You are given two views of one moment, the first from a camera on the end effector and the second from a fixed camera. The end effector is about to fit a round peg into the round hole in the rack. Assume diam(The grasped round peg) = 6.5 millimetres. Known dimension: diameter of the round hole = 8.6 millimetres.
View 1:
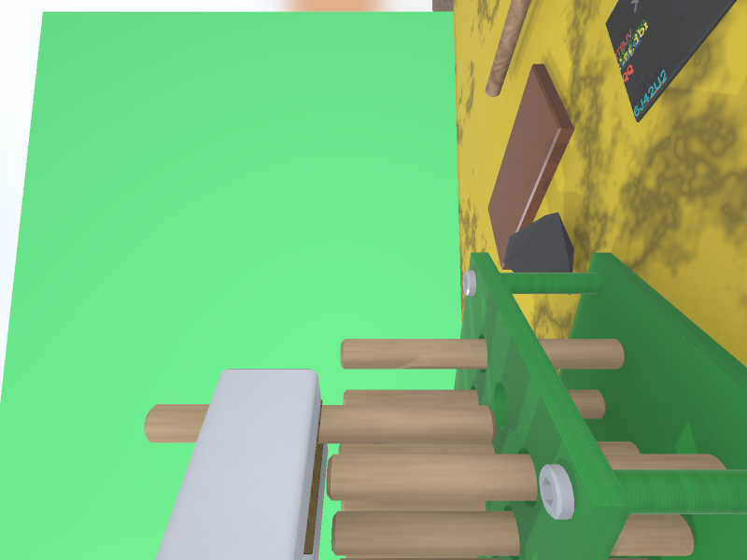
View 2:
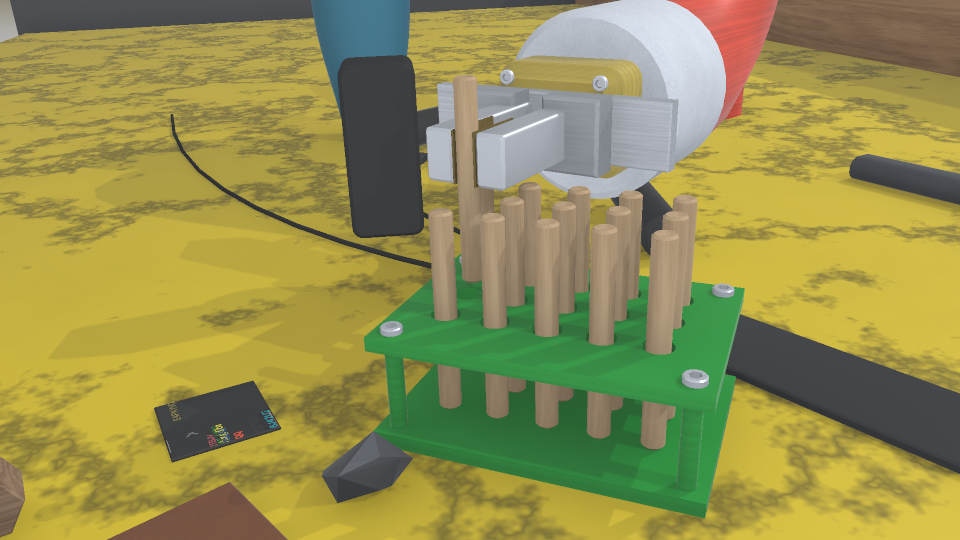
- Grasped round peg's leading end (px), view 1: (491, 424)
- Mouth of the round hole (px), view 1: (500, 404)
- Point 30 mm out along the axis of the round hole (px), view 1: (338, 404)
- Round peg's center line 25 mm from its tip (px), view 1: (349, 424)
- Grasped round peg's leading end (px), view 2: (473, 279)
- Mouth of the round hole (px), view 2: (466, 293)
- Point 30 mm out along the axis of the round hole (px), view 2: (462, 196)
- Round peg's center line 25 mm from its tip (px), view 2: (469, 200)
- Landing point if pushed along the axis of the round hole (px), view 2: (473, 287)
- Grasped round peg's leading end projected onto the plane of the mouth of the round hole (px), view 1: (507, 424)
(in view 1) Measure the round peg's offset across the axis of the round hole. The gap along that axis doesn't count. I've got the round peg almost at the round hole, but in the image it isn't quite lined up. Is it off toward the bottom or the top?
bottom
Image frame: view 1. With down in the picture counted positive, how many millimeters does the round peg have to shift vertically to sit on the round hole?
-3.4 mm
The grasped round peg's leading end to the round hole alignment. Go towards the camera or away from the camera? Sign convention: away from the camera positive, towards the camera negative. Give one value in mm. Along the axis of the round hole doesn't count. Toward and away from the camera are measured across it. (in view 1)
3.0
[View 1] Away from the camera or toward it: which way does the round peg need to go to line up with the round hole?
away
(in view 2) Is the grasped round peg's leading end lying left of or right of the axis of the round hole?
Right
